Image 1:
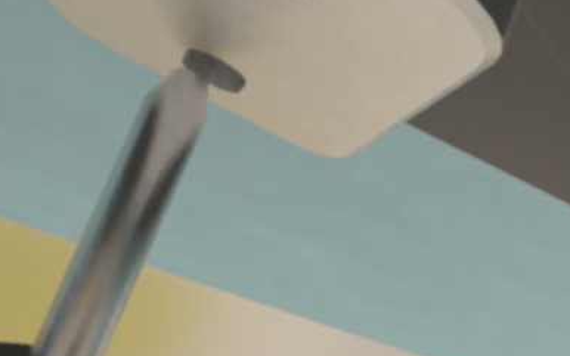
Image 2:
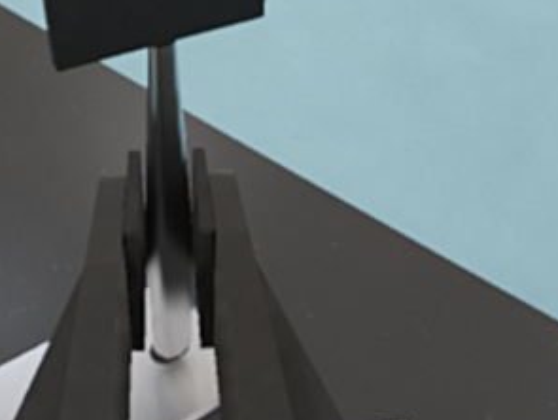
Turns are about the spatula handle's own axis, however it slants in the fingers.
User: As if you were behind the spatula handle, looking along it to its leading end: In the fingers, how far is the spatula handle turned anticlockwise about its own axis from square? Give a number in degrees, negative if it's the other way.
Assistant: +22

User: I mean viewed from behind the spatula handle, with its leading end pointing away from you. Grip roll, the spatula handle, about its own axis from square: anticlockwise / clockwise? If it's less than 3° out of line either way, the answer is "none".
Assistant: anticlockwise

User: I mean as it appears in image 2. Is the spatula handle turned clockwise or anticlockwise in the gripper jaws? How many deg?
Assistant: 22° anticlockwise
